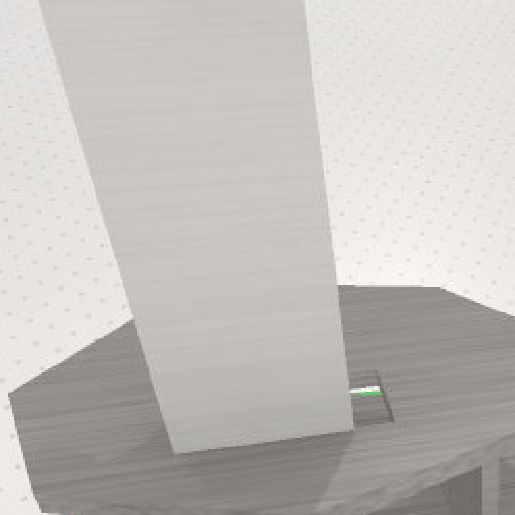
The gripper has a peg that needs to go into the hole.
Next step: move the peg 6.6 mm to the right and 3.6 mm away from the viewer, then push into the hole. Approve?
Yes. It's already straight, so go ahead.
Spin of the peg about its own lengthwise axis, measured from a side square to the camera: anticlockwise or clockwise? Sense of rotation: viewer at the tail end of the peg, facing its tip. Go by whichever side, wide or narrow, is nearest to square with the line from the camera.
clockwise
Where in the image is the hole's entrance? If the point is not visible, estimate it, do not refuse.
[301, 404]
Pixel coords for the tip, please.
[266, 413]
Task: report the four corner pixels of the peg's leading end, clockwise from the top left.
[188, 398], [342, 379], [354, 429], [174, 454]
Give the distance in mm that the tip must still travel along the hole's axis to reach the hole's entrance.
1.0 mm
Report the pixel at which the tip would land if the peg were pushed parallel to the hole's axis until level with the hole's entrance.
[267, 418]
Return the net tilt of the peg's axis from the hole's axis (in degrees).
0
